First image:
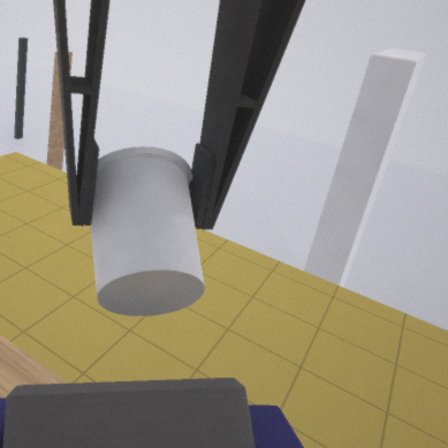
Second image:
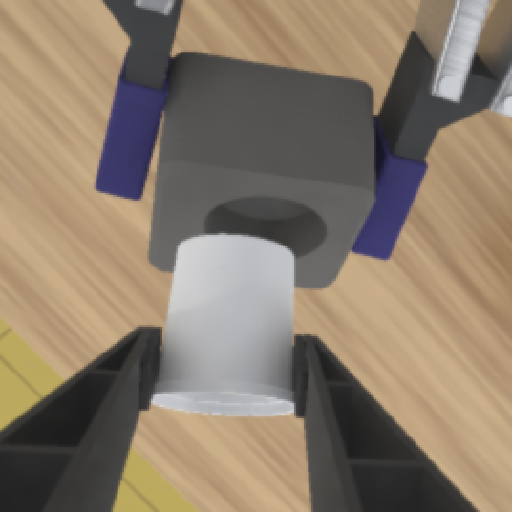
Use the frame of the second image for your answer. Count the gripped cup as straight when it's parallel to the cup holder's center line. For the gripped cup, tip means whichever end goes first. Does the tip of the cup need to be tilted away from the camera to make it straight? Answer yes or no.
yes
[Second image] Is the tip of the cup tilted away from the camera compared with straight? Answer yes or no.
no
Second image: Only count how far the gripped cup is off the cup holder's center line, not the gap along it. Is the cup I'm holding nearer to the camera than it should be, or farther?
It's nearer than it should be.
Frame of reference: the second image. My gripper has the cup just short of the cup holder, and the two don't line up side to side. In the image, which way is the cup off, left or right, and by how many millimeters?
Left, 6 mm
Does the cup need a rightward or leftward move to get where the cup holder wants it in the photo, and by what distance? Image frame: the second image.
Rightward, 6 mm
